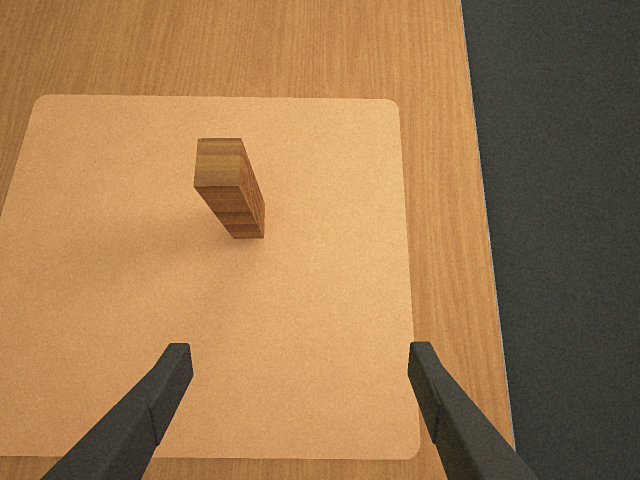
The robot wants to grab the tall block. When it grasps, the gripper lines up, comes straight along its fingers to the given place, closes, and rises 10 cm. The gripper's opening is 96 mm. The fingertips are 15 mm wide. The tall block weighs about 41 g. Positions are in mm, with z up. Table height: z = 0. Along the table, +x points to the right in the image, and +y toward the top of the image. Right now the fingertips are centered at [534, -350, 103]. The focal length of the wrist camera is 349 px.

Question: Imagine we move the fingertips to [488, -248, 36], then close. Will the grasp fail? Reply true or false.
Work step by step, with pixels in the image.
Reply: Open fingertips: [174, 204] and [309, 204]
Their height above the table: 36 mm
Way in: clear.
The fingers overlap it by 35 mm from their tips.
Width at the pads: 23 mm
Once gripped, the pads press on it head-on.
Weight: about 41 g
Center of mass: [236, 197]
The pads can hold that.
Answer: false
